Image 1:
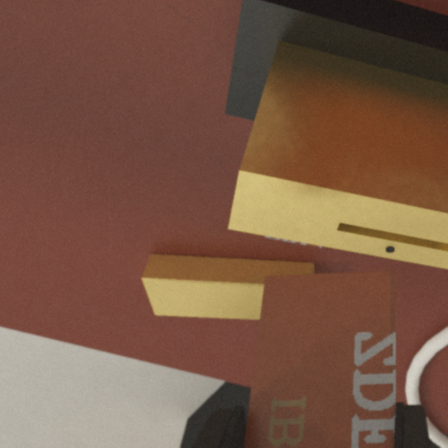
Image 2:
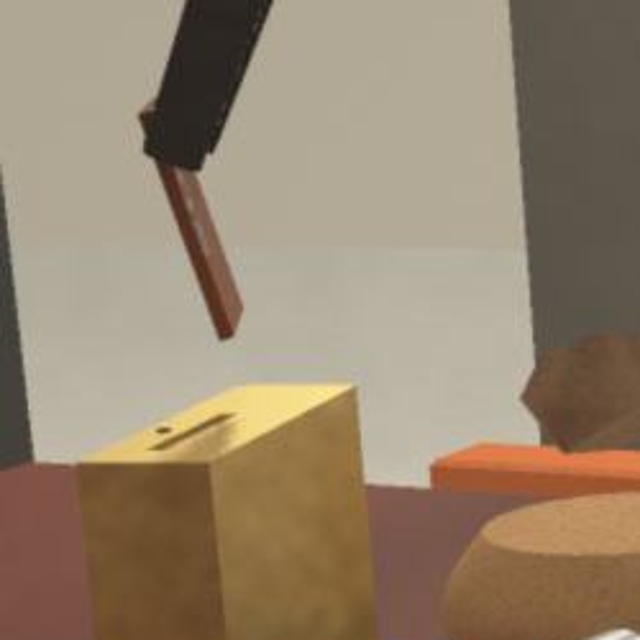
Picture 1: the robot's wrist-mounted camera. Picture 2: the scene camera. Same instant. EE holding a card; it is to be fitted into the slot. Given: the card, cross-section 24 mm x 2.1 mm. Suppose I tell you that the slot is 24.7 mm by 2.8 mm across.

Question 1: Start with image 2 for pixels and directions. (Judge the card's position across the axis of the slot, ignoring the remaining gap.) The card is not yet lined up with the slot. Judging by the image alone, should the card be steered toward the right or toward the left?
Toward the left

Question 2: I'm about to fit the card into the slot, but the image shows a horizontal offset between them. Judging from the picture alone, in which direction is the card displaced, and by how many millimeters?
Right, 6.7 mm.

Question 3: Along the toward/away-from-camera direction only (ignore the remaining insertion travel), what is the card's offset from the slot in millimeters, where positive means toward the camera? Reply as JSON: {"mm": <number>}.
{"mm": -11.0}

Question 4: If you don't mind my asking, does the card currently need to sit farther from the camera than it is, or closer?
closer

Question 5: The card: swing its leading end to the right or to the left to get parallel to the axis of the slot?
left

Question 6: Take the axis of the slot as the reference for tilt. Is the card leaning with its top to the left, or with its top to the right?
Top to the left

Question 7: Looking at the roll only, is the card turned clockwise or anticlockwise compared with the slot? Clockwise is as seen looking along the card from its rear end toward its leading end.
anticlockwise

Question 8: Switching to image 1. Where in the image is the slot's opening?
[395, 237]

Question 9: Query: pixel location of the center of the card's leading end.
[331, 274]

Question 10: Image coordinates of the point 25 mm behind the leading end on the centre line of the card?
[322, 425]

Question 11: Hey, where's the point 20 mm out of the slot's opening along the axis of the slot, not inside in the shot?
[393, 327]

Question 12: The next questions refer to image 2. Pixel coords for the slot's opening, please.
[192, 431]

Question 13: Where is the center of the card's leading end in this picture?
[232, 325]

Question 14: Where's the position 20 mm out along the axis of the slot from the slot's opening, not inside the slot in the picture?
[177, 285]

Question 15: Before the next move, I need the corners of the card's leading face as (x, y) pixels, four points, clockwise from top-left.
[230, 313], [244, 308], [234, 337], [219, 342]

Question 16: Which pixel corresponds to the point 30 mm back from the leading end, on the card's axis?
[157, 117]

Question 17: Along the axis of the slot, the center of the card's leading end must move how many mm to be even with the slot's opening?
12.4 mm

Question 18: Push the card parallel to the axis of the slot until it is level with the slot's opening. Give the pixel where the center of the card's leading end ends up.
[240, 413]

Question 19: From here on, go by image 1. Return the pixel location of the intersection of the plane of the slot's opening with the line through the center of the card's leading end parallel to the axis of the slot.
[337, 221]

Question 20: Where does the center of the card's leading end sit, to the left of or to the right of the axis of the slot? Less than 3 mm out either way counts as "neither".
left

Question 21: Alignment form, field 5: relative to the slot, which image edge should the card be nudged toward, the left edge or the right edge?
Right edge

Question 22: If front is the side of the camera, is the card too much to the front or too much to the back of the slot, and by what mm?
Too much to the front, 4.3 mm.

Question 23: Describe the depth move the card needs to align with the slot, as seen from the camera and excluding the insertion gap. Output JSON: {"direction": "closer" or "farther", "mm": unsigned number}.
{"direction": "farther", "mm": 4.3}

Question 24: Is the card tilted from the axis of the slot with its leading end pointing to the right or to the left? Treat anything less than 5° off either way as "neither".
neither
